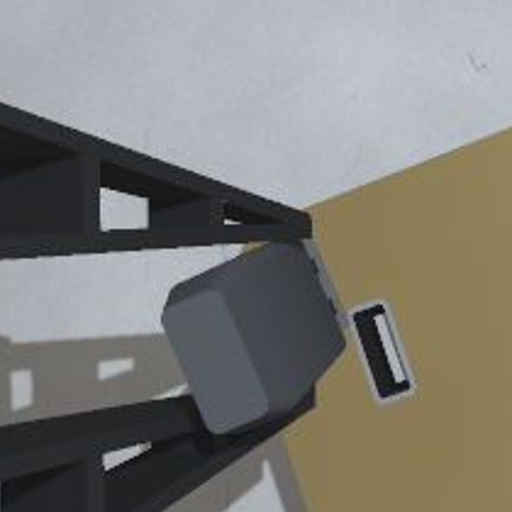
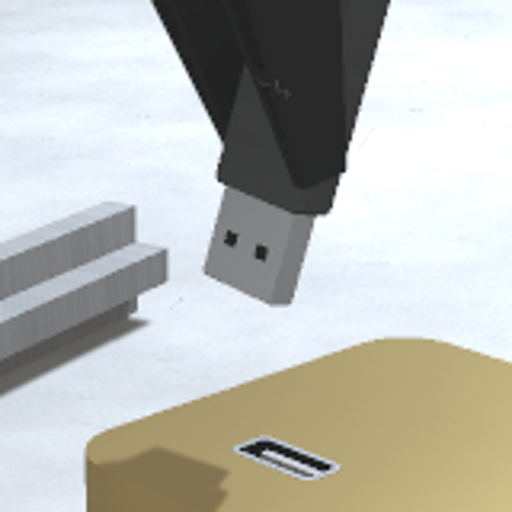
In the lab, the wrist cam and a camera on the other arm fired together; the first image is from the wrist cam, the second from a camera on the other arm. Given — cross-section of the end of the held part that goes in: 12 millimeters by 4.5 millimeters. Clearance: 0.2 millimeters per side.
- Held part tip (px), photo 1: [315, 287]
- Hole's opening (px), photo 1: [381, 351]
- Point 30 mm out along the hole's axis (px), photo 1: [276, 393]
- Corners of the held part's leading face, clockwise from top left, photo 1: [279, 249], [312, 235], [351, 324], [318, 338]
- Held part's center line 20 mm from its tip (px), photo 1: [280, 313]
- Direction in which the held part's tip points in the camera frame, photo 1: [-0.01, -0.03, 1.00]
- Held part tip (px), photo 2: [246, 289]
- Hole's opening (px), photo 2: [286, 458]
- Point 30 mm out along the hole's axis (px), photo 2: [287, 225]
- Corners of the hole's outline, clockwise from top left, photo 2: [237, 449], [265, 439], [336, 467], [308, 478]
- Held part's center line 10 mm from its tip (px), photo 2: [266, 213]
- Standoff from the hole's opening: 19 mm
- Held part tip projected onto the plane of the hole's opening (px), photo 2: [246, 428]
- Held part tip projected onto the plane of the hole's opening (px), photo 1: [377, 271]
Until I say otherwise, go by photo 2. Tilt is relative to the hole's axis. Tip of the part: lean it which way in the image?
Right
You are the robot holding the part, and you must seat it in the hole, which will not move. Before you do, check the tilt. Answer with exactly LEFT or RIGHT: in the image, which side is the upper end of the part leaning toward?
RIGHT
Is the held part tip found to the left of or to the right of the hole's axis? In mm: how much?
5 mm left
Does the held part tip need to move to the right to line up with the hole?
Yes
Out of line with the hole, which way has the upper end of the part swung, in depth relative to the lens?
Away from the lens
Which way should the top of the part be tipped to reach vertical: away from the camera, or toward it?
toward
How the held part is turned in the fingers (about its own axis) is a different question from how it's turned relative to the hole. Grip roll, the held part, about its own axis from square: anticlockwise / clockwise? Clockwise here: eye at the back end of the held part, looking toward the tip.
Anticlockwise
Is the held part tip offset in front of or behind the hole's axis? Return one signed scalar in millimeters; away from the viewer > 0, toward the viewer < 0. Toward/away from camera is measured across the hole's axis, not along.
10
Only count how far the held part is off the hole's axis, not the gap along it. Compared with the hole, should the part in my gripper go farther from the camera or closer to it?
It should go closer to the camera.
